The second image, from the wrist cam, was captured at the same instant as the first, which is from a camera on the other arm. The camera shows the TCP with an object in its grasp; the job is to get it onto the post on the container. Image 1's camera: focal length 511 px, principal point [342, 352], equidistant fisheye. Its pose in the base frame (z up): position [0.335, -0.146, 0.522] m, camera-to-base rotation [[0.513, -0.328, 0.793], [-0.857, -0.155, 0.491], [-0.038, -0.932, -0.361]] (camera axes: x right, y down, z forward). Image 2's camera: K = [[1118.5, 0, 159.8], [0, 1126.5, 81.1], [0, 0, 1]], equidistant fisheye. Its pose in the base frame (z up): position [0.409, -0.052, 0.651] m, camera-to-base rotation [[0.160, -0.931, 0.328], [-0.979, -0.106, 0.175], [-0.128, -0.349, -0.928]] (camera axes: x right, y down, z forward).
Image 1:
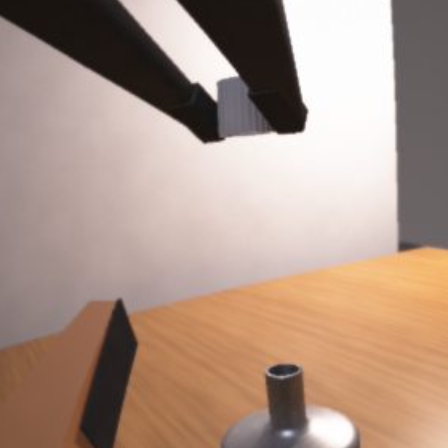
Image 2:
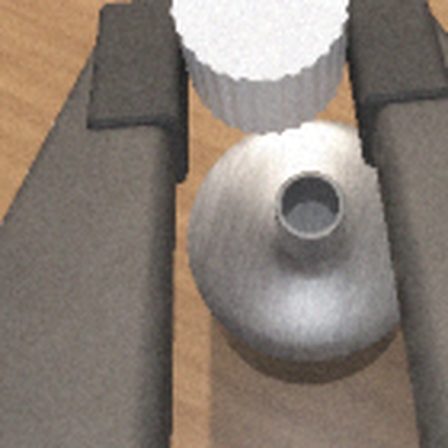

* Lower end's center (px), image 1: [248, 134]
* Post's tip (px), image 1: [283, 369]
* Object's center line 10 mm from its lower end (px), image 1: [246, 102]
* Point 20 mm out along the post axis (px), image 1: [278, 312]
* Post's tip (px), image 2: [310, 204]
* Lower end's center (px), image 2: [266, 60]
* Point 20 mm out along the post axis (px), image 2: [310, 174]
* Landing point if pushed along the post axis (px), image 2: [283, 220]
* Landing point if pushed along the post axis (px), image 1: [266, 370]
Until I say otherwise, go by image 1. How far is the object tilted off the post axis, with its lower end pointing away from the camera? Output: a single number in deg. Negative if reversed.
0
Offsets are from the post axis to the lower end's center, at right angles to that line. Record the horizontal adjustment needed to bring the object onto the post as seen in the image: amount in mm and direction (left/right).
6 mm right
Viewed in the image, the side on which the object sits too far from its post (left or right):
Left
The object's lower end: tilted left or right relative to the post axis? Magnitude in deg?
0 degrees
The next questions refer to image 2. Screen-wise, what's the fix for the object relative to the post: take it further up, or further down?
Take it further up on the screen.
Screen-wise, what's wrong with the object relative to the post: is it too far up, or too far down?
It's too far down on the screen.
